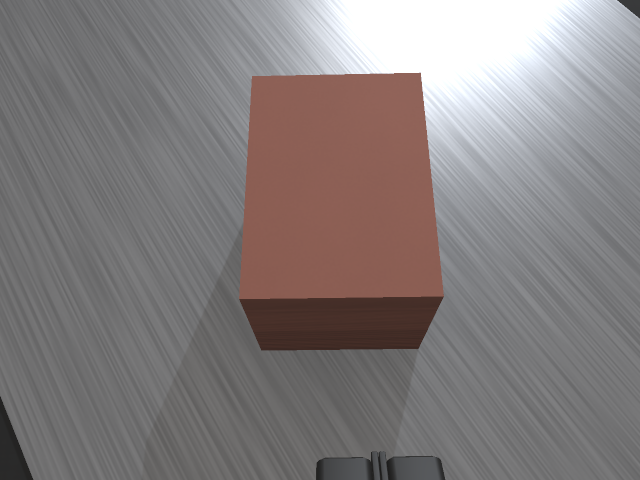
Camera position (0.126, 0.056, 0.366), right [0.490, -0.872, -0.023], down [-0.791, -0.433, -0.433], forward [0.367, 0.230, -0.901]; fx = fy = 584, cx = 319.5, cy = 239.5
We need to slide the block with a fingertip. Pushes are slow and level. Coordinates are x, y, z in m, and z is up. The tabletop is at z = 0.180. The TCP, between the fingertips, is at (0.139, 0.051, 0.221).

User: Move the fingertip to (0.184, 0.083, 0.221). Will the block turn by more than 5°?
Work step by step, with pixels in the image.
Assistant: The push goes from (377, 477) to (348, 260).
In the image, it goes mostly up.
The center of mass is at (338, 217). Projected to the push's height, it's at (338, 190).
The push's line passes through the center of mass.
Pushing up, through the center of mass, slides it with almost no turn.
Answer: No
